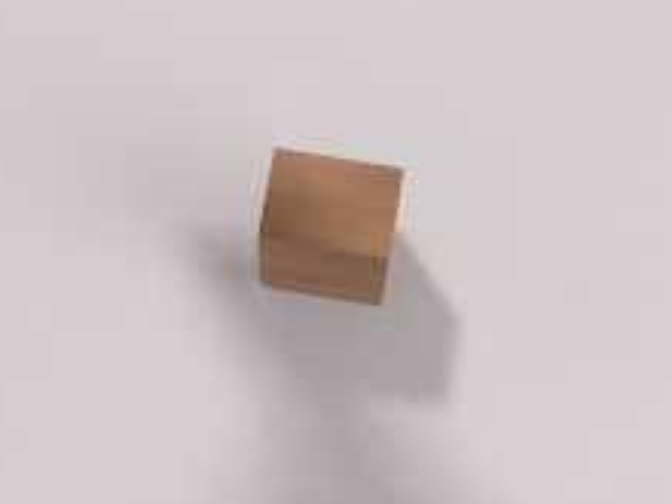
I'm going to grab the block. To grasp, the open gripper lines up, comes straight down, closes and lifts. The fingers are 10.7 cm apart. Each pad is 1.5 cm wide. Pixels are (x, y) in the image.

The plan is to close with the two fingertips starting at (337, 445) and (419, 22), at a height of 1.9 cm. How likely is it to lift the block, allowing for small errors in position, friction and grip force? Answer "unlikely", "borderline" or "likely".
likely
